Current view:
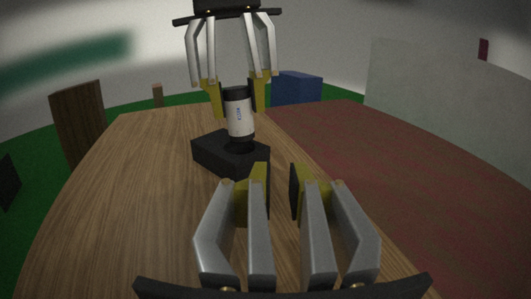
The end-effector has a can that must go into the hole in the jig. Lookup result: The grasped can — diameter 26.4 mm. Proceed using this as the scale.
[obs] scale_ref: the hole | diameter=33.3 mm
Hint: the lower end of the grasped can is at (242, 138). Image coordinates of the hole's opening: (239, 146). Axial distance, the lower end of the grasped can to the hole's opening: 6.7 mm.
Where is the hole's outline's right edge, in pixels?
(255, 146)
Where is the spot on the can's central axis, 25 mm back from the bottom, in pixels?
(239, 115)
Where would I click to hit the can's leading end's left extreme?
(231, 140)
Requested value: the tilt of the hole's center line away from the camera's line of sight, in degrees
62.8
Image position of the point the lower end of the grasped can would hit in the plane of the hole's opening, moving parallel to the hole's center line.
(242, 144)
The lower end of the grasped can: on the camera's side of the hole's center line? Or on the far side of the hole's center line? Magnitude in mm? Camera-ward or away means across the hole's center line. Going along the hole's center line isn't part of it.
Can't tell exactly from this view: probably between 3.0 mm to the camera's side and 7.0 mm to the far side. A closer look or another angle would help.
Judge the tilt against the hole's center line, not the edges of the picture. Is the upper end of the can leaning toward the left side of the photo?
Yes
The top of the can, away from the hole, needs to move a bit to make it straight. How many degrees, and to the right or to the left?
6.3° to the right
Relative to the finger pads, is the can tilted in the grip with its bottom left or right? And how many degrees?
0.0 degrees
